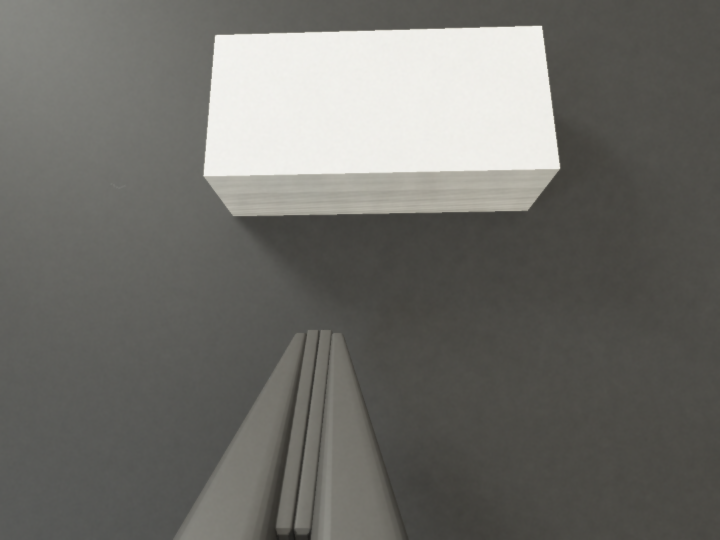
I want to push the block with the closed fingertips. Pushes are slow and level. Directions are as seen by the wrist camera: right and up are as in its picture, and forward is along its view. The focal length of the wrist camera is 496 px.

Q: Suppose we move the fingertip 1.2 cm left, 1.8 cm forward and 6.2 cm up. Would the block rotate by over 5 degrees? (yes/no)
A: yes

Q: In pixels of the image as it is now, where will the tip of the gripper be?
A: [272, 60]

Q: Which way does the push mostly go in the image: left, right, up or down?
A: up

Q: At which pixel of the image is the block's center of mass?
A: [378, 126]

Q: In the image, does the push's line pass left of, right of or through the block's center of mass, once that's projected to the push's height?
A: Left of it
